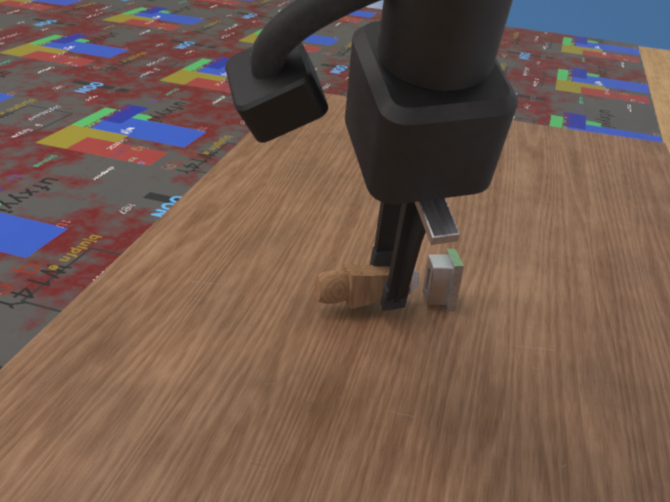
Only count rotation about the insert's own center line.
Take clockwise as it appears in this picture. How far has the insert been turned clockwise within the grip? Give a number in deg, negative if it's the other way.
-31.3
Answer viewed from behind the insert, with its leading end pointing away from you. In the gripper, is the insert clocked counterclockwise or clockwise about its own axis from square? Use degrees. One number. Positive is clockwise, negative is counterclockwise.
-31.3
